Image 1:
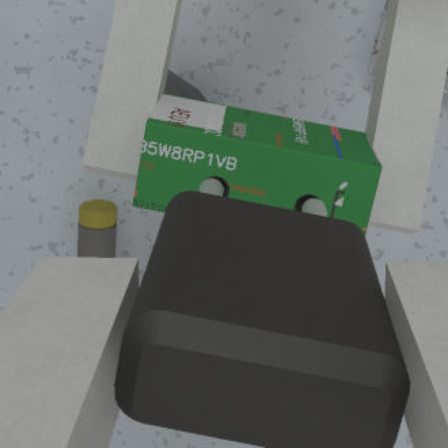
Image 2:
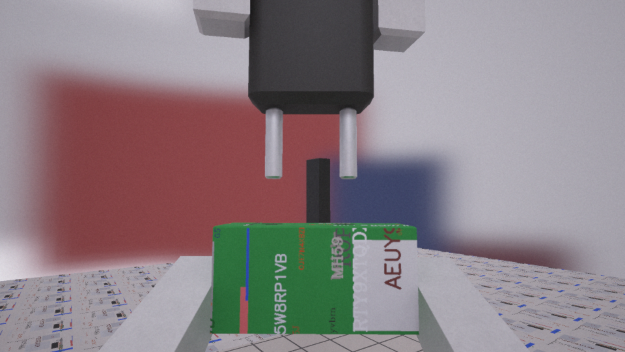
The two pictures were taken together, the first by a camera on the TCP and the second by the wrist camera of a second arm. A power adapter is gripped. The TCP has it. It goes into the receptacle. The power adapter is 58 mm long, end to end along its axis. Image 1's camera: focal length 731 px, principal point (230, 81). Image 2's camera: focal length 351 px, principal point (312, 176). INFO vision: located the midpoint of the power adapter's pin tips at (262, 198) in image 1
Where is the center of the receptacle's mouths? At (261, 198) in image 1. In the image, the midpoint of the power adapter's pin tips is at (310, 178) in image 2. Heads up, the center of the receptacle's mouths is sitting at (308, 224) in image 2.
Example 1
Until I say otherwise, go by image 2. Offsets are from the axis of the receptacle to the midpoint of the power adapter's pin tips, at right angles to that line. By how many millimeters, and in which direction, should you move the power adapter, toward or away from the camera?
4.6 mm away from the camera

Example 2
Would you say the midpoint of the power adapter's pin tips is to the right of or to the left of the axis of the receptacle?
Right

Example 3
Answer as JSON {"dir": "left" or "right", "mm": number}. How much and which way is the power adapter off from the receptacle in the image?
{"dir": "right", "mm": 0.7}

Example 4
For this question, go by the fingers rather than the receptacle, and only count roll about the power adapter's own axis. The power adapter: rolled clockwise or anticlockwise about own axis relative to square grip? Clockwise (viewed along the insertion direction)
Clockwise

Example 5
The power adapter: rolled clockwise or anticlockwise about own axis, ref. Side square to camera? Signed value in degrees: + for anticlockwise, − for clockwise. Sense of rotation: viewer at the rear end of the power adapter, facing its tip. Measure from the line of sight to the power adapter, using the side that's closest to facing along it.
-0.6

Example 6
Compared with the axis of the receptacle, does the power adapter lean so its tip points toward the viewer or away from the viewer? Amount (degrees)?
Toward, 0.1 degrees
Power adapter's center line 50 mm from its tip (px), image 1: (260, 359)
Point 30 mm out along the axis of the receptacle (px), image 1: (260, 269)
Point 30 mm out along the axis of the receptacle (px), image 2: (308, 112)
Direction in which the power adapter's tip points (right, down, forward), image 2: [0.00, 1.00, -0.09]
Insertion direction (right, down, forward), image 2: [0.00, 1.00, -0.09]
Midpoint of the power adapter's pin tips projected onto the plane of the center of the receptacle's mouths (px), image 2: (310, 224)
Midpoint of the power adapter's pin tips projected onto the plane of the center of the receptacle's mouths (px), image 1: (262, 176)
